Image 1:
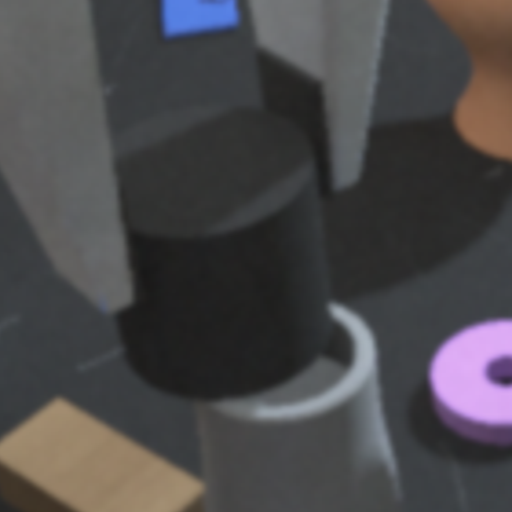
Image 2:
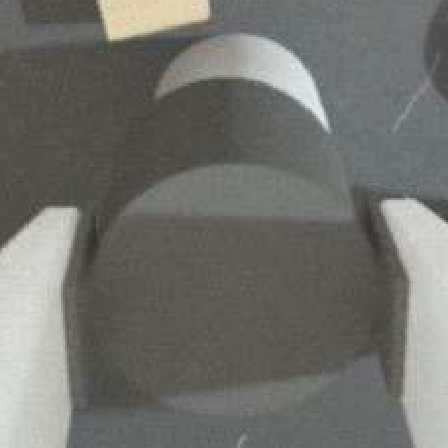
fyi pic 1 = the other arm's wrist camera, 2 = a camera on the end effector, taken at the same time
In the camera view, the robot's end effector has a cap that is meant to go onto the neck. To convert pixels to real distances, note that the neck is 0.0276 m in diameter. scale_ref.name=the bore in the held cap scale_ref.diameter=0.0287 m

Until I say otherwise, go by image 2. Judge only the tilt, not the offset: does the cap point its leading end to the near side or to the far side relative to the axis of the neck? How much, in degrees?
0°
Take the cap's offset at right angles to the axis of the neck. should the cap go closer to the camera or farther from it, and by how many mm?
farther from the camera, 9.2 mm
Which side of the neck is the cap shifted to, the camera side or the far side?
The camera side, 9.2 mm.
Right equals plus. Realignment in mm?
2.5 mm
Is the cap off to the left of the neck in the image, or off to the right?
It's off to the left.
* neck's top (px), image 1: (280, 354)
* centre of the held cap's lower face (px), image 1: (227, 330)
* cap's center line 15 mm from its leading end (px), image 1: (213, 251)
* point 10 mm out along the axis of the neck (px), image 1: (273, 302)
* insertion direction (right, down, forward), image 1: [0.12, 0.83, 0.54]
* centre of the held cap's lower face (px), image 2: (226, 186)
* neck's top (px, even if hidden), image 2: (249, 240)
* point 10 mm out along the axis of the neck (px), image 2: (252, 274)
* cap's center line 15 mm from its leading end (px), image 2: (229, 235)
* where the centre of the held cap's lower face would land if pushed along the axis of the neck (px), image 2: (226, 183)
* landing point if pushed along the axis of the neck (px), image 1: (228, 336)
